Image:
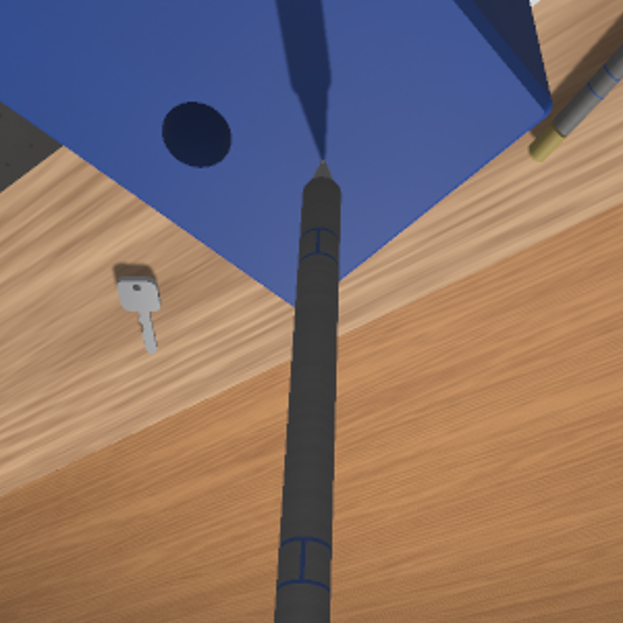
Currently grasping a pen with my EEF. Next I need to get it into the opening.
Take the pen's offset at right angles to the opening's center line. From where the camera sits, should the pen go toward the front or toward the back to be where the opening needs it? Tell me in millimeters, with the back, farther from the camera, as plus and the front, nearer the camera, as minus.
-2 mm

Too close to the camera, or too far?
Too far.

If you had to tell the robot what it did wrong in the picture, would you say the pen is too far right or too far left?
I'd say it's too far right.

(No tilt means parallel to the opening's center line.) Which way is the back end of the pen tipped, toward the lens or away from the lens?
Toward the lens

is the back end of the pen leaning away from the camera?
no

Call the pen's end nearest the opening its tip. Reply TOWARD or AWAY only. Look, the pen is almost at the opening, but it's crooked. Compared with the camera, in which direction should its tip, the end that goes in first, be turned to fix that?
TOWARD
